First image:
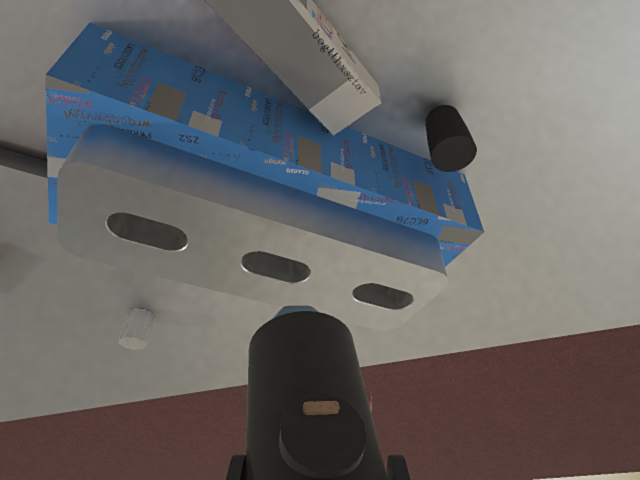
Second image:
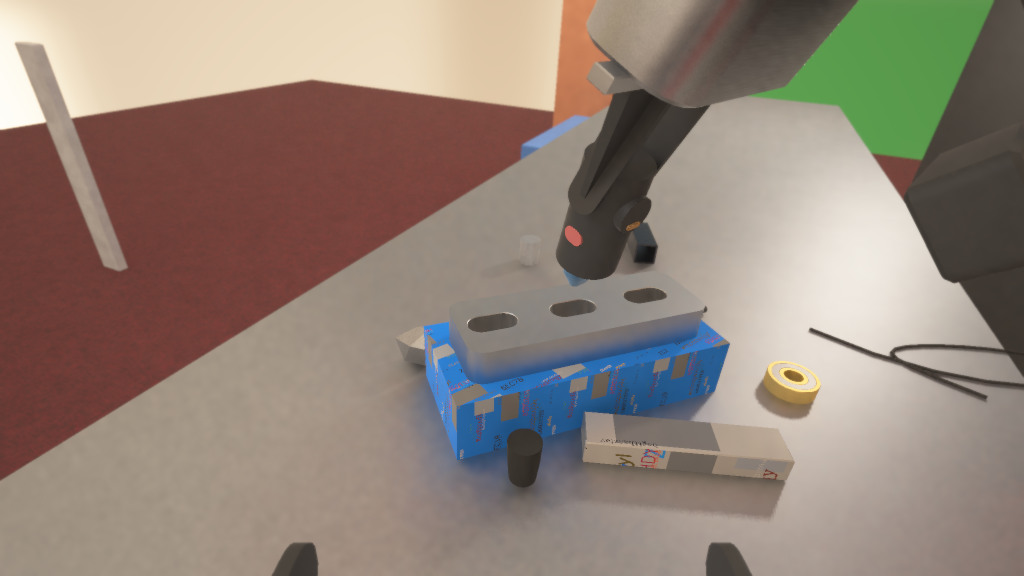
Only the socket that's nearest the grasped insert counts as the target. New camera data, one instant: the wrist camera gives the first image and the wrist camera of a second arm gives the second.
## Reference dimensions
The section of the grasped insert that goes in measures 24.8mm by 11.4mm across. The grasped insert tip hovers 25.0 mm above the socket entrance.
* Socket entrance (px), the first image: [276, 268]
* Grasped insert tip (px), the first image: [297, 311]
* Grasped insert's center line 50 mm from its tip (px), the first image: [312, 449]
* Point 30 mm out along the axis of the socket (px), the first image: [270, 336]
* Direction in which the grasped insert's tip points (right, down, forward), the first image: [-0.11, -0.55, 0.83]
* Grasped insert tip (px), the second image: [578, 280]
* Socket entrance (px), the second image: [573, 307]
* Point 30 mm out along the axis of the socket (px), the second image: [579, 261]
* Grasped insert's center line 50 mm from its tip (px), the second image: [604, 205]
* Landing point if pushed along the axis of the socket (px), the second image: [573, 319]
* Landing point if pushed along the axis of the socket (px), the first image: [300, 255]

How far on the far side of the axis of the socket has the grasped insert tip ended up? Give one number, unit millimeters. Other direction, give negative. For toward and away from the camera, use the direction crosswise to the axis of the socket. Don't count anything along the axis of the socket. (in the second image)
-12.5

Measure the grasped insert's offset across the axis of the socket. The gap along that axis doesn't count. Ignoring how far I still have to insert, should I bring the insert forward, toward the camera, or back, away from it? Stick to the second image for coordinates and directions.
I should bring it back.

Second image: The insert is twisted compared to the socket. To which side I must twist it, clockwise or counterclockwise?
Clockwise

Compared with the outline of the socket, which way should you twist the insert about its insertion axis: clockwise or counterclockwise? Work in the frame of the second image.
Twist it clockwise.

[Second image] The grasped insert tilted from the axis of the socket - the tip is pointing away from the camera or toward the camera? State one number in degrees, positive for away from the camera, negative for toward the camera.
14.4

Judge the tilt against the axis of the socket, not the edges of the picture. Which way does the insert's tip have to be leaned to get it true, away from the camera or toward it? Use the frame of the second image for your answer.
Toward

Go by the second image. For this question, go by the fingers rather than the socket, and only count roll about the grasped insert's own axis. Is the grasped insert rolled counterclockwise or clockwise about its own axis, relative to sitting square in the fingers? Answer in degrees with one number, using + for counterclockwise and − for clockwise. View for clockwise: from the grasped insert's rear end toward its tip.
-6.1
